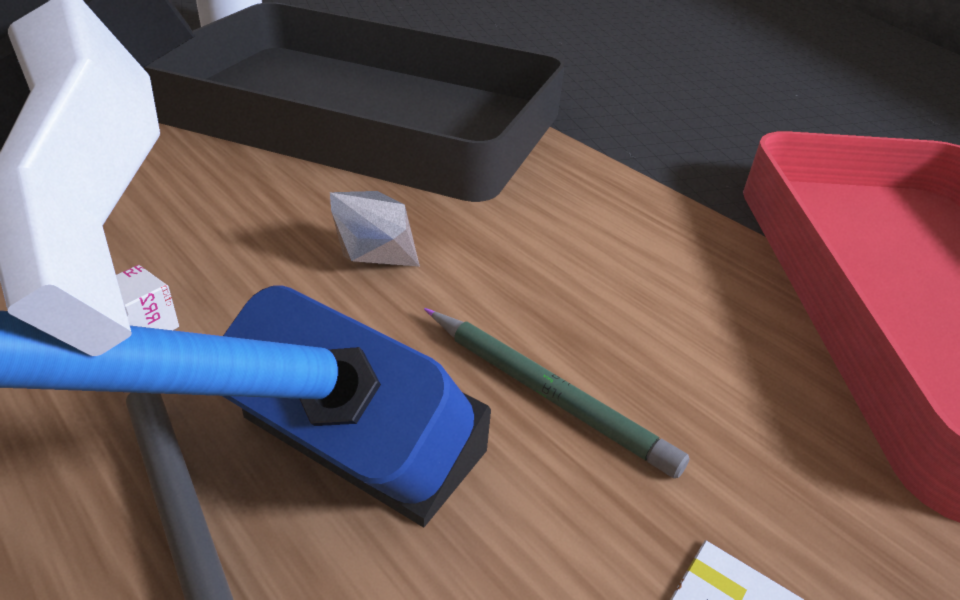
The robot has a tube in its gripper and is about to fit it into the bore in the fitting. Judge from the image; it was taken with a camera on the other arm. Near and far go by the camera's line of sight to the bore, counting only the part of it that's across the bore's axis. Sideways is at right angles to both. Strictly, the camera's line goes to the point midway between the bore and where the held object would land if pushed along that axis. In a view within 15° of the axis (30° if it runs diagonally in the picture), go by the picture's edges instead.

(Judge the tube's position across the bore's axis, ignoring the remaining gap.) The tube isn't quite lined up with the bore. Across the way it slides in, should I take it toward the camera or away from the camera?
away

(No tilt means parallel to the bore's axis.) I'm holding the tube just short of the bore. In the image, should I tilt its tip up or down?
Down

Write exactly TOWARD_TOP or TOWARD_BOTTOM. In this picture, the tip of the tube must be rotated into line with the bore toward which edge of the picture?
TOWARD_BOTTOM

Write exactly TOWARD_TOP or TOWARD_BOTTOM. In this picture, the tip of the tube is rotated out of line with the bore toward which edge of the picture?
TOWARD_TOP

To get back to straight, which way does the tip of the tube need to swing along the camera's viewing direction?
Away from the camera

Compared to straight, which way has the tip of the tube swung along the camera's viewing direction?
Toward the camera

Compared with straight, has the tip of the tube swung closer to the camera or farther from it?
closer
